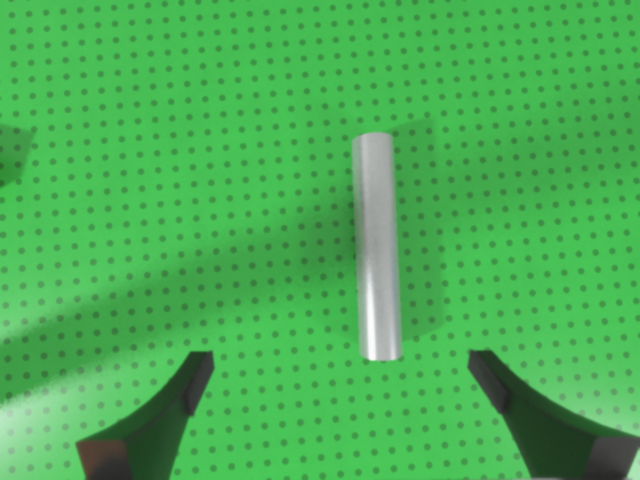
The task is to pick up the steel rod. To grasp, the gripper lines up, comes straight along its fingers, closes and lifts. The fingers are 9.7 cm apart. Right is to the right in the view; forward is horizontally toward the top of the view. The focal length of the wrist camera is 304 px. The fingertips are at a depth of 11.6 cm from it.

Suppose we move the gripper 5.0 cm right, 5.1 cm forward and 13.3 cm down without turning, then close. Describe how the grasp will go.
It's held firmly, and lifts cleanly.
